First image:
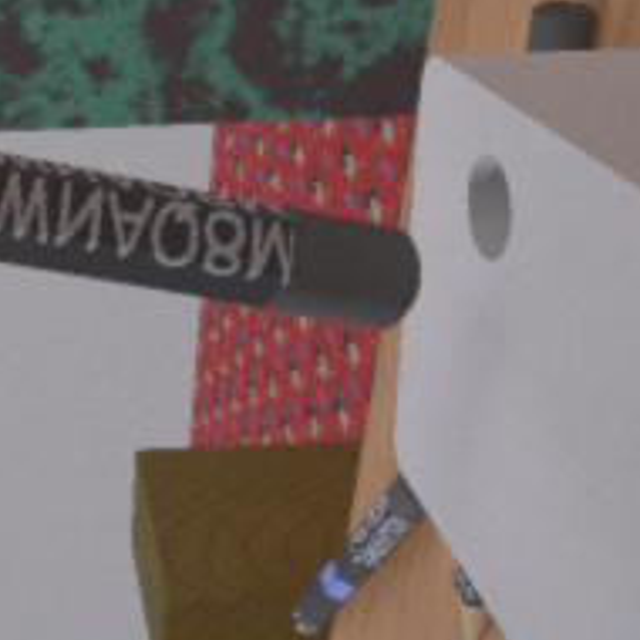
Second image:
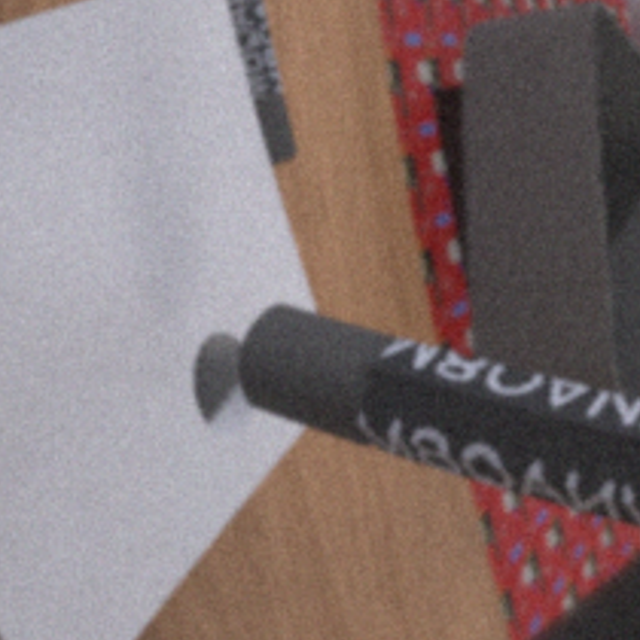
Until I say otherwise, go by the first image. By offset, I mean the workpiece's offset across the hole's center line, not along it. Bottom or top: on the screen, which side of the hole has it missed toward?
bottom
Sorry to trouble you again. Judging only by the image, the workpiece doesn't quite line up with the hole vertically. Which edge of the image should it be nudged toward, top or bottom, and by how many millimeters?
Top, 7.0 mm
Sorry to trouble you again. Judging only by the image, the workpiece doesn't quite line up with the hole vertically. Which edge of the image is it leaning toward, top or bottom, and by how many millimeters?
Bottom, 7.0 mm
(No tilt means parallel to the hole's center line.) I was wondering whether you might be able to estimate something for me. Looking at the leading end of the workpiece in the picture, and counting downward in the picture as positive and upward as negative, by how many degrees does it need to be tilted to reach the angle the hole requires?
-11.7°
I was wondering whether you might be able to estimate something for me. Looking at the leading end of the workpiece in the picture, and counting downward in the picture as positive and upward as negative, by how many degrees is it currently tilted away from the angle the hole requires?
+11.7°
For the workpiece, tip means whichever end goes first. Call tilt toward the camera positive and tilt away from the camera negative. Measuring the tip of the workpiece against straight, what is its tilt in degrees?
-14.2°
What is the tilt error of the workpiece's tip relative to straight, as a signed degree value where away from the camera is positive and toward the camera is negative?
+14.2°
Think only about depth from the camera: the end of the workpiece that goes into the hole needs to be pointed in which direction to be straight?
Toward the camera
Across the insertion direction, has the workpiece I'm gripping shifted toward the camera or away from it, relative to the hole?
It has shifted toward the camera.
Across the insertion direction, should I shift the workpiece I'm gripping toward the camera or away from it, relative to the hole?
I should shift it away from the camera.
